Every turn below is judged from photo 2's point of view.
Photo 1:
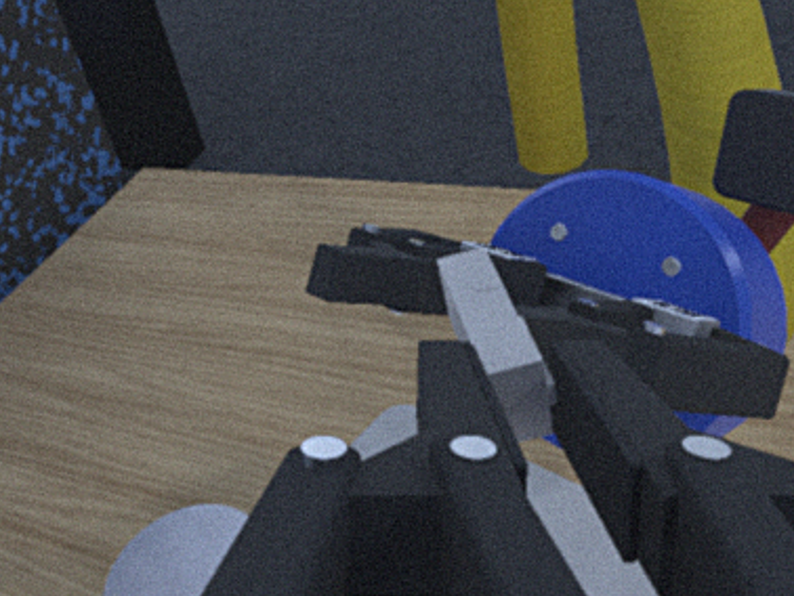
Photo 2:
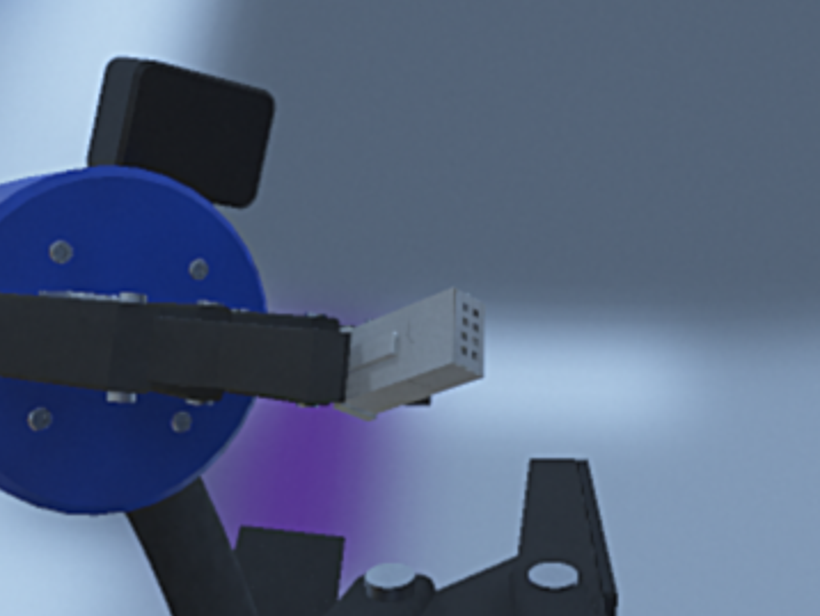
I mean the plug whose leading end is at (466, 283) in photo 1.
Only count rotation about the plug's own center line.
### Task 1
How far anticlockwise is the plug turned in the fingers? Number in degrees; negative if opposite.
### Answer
-13.9
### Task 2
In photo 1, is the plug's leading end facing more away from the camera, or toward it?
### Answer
Away
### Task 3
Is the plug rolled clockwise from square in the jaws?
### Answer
Yes
